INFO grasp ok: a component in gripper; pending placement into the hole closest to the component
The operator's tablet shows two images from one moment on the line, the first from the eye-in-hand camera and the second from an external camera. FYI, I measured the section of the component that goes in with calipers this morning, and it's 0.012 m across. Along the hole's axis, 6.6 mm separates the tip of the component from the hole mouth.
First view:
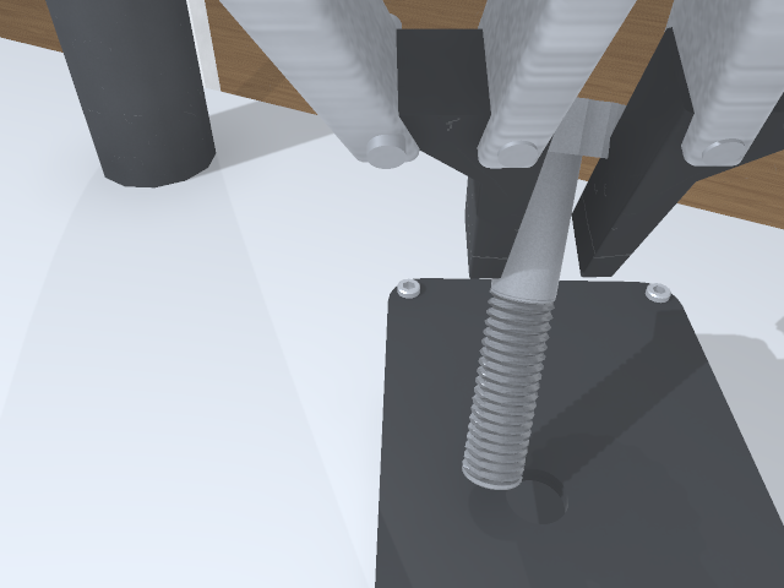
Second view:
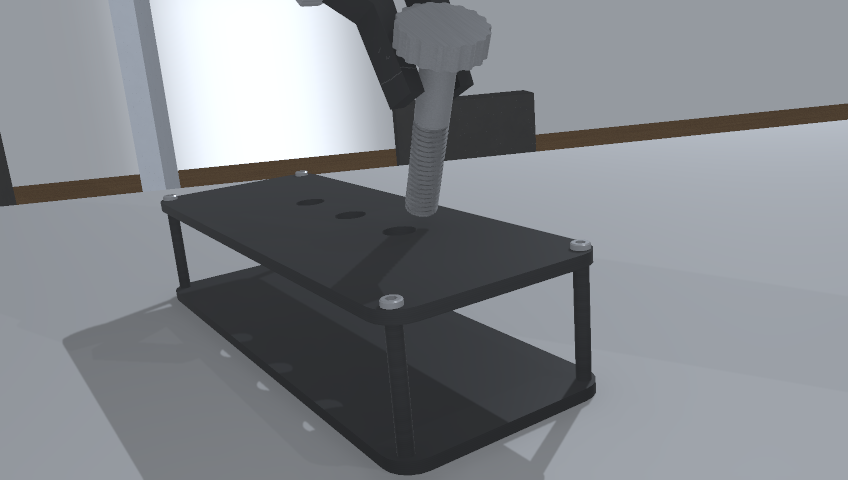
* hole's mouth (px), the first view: (536, 495)
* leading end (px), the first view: (491, 474)
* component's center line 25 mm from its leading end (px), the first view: (512, 353)
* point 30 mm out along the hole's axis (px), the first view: (563, 398)
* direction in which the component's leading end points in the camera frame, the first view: [-0.12, 0.96, 0.24]
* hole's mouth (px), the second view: (399, 230)
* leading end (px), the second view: (421, 207)
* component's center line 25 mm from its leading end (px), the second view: (428, 148)
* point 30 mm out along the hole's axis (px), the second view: (391, 145)
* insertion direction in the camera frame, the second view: [0.08, 0.96, 0.27]
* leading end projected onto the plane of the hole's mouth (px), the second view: (422, 225)
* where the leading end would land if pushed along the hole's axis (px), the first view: (488, 493)
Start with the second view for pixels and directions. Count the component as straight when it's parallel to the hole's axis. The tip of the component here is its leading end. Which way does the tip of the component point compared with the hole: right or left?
Left
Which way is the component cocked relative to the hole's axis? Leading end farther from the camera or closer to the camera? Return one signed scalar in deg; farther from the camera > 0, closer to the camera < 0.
27
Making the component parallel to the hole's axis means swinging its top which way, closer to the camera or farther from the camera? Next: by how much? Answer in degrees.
27° farther
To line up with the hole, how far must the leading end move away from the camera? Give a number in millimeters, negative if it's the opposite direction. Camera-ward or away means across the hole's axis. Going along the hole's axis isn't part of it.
-5.0
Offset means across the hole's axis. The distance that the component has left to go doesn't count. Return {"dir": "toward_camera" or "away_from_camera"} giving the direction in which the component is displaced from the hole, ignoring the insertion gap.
{"dir": "away_from_camera"}
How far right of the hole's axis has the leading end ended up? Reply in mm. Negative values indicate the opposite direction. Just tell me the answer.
8.4
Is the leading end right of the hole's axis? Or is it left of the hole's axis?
right
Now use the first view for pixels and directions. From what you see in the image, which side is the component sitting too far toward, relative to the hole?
The left
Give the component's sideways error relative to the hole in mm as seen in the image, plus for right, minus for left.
-9.3 mm
